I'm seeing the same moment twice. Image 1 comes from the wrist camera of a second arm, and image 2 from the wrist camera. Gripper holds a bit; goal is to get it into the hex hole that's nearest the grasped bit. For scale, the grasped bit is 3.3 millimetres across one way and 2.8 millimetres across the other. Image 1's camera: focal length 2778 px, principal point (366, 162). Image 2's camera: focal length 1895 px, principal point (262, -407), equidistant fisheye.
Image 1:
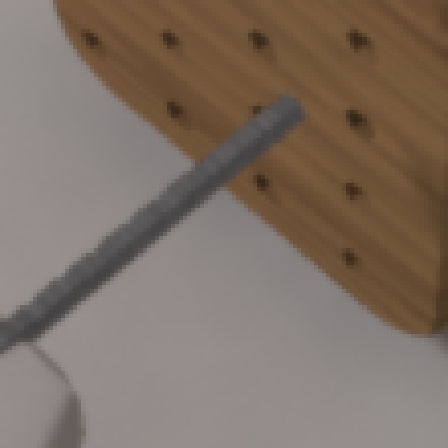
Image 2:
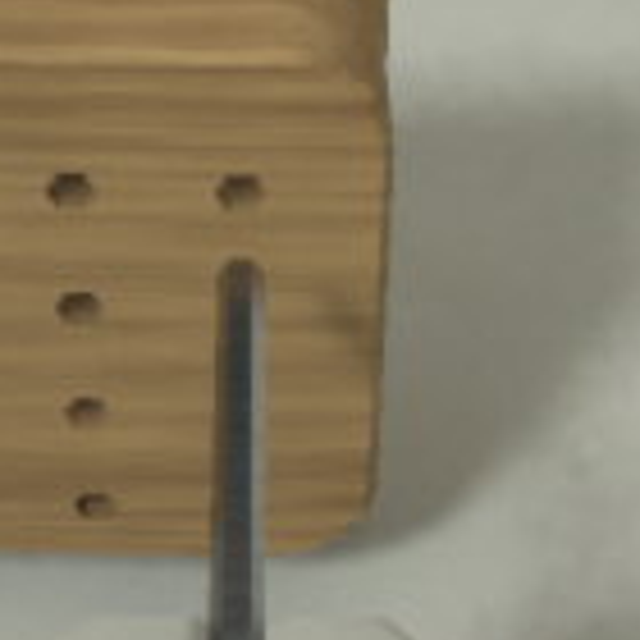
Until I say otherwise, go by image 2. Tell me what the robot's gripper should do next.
It's lined up and straight, so slide it straight in.
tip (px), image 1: (294, 105)
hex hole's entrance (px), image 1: (363, 47)
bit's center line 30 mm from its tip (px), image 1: (35, 317)
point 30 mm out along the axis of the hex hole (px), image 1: (111, 253)
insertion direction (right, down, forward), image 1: [0.70, -0.59, 0.41]
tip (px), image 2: (241, 271)
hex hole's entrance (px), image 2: (241, 194)
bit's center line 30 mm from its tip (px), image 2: (236, 602)
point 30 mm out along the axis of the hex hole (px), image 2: (236, 495)
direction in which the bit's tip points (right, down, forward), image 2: [0.00, -0.37, 0.93]
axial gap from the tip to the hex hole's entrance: 8.5 mm
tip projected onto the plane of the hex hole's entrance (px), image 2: (242, 195)
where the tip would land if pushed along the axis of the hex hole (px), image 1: (363, 49)
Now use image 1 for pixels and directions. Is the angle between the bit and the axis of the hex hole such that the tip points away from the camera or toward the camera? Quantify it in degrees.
0.0°
